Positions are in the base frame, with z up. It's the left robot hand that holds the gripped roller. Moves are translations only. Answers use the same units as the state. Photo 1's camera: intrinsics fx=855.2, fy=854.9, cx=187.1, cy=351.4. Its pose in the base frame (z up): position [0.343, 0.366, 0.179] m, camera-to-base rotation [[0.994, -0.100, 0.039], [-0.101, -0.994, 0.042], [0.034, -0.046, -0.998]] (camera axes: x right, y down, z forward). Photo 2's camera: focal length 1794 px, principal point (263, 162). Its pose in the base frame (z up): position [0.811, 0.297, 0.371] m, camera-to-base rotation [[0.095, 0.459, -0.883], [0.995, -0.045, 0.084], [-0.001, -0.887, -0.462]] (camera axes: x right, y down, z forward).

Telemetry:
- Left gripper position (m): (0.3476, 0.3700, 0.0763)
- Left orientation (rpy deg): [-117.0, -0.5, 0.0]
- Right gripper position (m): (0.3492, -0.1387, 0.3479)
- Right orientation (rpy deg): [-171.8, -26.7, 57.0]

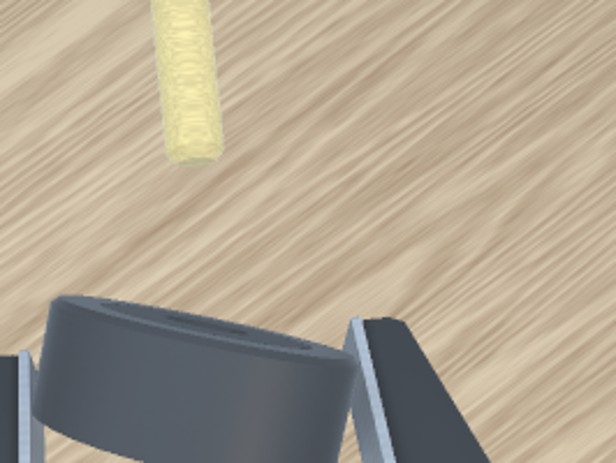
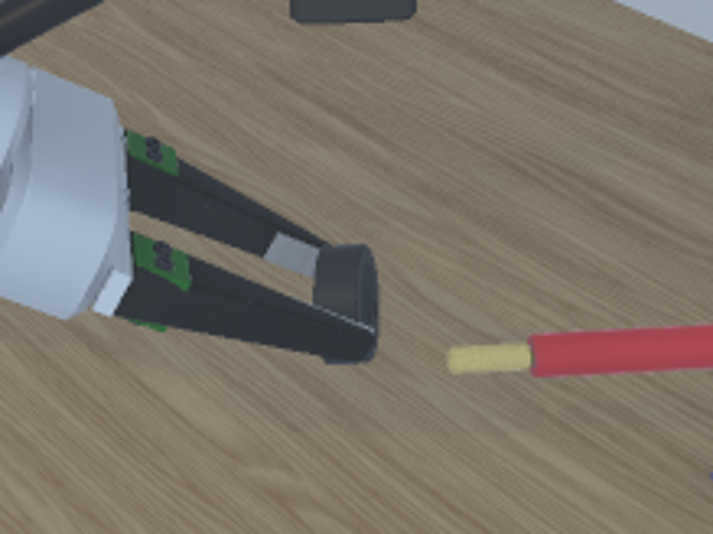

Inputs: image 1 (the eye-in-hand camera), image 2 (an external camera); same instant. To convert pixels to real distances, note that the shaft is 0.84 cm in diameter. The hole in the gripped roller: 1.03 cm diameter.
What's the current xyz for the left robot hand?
(0.3476, 0.3700, 0.0763)
